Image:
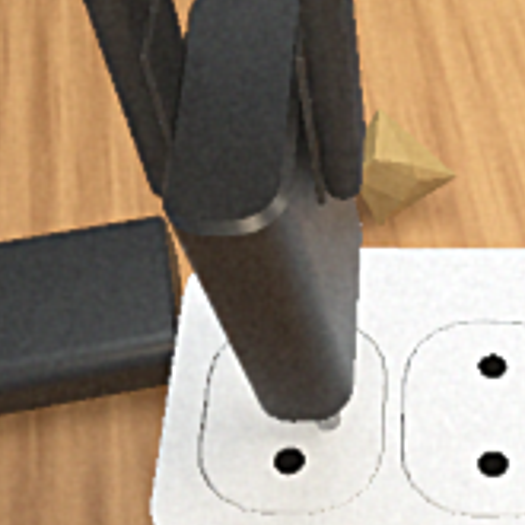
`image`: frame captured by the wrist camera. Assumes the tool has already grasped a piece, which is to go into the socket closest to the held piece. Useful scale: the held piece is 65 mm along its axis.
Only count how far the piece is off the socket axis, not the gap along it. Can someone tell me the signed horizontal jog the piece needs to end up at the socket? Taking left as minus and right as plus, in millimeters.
-7.7 mm
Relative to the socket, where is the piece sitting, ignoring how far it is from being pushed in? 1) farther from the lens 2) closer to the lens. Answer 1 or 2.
1
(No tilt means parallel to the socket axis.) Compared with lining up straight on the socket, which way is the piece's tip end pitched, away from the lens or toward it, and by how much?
Away from the lens, 2°
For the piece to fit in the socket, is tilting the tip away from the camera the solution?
No
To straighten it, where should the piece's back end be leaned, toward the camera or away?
It should be leaned away from the camera.
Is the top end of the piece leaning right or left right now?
Left
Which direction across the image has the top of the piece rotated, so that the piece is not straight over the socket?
Left
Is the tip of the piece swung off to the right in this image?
Yes.
